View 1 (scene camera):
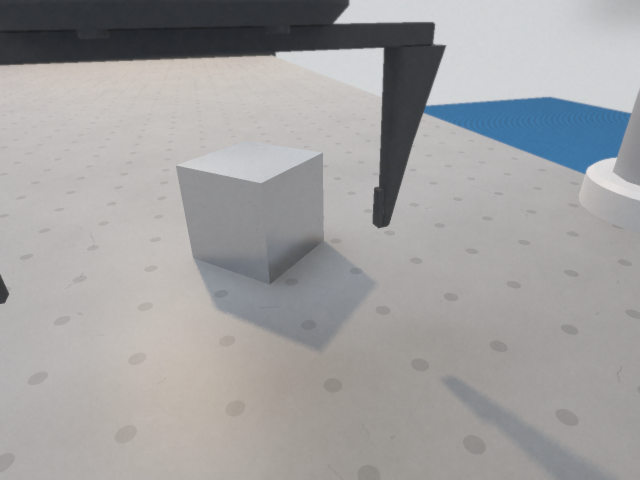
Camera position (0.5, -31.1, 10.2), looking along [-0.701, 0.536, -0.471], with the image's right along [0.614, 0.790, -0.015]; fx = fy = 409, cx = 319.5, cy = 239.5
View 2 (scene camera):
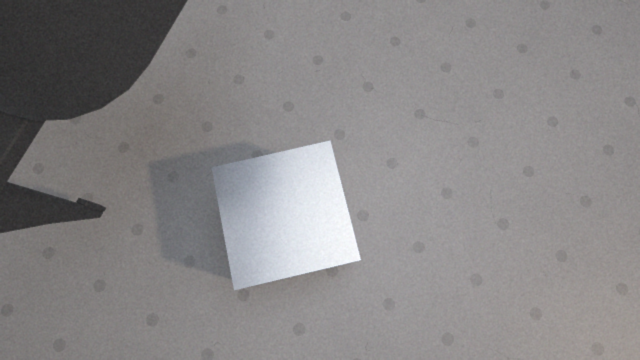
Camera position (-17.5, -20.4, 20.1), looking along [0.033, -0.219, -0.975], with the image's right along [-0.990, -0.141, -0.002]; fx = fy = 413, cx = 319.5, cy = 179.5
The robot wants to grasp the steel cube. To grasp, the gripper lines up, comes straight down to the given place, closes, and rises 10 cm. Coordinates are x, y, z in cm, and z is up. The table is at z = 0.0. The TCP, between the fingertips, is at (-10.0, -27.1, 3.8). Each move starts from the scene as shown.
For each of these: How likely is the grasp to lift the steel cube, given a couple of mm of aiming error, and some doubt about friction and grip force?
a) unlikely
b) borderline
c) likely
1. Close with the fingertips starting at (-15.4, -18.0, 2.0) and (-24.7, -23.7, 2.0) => a
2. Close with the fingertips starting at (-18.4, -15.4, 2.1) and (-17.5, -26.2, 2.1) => a
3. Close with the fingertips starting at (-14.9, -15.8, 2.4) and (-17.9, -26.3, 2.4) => a
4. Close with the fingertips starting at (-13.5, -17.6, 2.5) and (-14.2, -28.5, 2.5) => a
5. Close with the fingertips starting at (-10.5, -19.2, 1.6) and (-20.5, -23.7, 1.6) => c
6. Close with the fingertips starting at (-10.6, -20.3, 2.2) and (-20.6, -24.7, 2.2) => c
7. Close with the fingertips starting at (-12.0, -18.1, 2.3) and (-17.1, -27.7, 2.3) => a
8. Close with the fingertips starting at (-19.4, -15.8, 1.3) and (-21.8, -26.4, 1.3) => a
